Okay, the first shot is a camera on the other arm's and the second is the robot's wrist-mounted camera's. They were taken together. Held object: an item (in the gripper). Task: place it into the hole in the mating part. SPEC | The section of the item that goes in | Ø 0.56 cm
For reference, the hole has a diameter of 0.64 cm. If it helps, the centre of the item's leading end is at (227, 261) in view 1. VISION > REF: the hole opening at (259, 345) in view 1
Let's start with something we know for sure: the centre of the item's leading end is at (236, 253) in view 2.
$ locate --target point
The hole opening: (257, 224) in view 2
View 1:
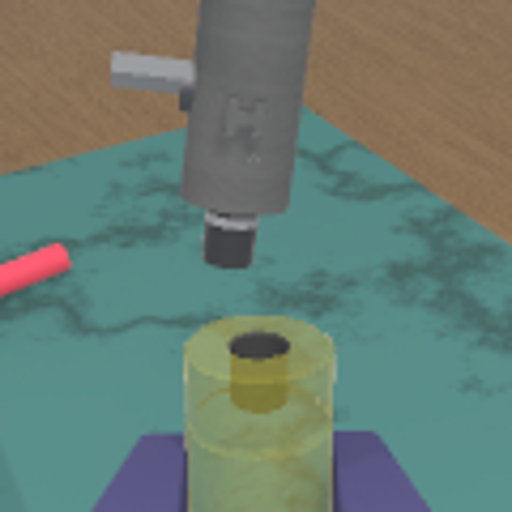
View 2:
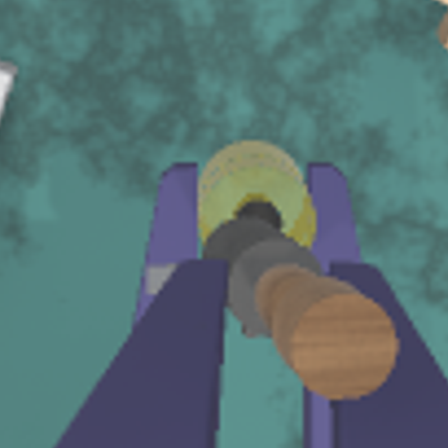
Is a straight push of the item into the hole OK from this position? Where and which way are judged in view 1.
Not yet. Tilt the item's rear end 7° to the left and 5° toward the viewer, pivoting on its tip. Move the item 3.3 mm to the right and 1.5 mm away from the viewer. Then guide it straight in.
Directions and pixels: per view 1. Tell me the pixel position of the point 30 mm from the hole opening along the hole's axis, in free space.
(256, 83)
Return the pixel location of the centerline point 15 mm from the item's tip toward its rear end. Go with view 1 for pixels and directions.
(243, 124)
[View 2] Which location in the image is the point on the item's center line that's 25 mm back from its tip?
(269, 282)
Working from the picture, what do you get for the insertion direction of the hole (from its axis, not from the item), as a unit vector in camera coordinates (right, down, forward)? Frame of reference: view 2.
[-0.04, -0.15, 0.99]
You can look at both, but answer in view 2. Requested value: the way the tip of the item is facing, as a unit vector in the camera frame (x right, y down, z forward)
[-0.16, -0.06, 0.99]
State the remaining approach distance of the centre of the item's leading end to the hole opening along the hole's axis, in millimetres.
10.9 mm
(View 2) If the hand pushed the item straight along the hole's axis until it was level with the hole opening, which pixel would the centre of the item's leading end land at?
(234, 235)
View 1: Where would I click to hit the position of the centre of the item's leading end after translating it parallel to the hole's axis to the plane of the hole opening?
(228, 351)
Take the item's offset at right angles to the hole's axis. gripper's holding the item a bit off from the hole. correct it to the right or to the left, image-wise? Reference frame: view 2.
to the right
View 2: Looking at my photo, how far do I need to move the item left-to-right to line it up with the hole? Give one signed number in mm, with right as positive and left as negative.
+3.3 mm
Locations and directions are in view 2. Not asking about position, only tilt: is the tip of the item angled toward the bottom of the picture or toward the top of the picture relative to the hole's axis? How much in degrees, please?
down, 5°
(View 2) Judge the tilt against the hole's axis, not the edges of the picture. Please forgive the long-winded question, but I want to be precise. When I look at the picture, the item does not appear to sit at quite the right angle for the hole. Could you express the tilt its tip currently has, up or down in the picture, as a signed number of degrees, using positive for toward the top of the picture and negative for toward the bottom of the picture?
-5°
